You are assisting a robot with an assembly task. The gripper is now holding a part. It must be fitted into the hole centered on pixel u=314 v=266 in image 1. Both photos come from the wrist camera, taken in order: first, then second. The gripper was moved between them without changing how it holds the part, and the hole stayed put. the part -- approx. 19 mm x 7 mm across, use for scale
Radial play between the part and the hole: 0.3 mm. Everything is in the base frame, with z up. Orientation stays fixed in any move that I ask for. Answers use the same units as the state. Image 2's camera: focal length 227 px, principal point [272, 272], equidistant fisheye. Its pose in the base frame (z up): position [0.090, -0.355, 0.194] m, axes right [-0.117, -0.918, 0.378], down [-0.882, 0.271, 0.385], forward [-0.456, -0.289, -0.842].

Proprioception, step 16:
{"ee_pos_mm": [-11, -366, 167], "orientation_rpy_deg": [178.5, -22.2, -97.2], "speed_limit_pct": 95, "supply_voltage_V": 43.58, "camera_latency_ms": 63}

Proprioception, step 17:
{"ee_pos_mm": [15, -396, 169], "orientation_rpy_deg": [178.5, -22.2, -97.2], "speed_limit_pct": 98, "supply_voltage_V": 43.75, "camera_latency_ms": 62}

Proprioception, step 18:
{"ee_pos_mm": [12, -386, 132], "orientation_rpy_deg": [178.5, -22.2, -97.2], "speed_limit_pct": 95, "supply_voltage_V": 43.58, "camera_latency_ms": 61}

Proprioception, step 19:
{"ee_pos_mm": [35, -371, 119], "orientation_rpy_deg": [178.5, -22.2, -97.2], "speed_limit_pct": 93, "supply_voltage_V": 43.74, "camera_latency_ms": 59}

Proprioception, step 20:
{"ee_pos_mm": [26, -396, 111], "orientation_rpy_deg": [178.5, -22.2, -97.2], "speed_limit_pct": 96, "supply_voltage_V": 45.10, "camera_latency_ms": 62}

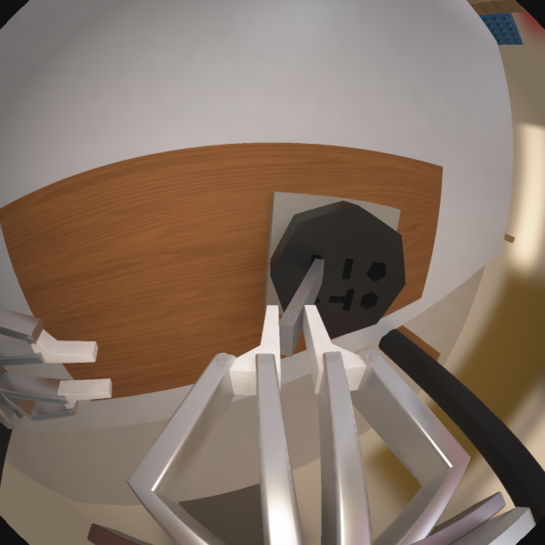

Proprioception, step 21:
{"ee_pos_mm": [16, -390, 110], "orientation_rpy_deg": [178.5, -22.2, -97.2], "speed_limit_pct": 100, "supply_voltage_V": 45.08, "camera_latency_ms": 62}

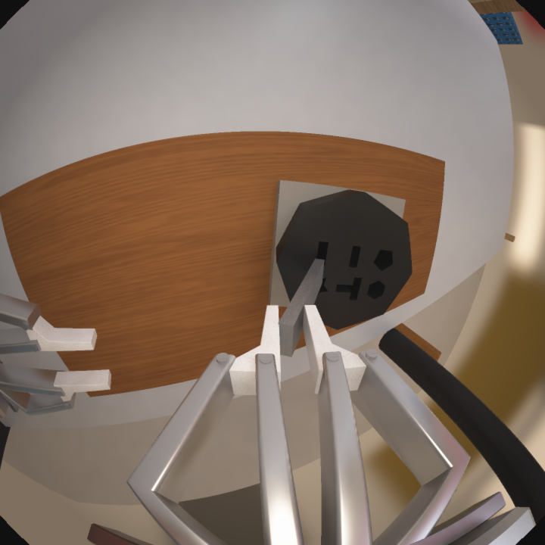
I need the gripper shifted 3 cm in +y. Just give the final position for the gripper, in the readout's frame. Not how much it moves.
[16, -360, 110]
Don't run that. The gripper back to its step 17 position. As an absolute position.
[15, -396, 169]
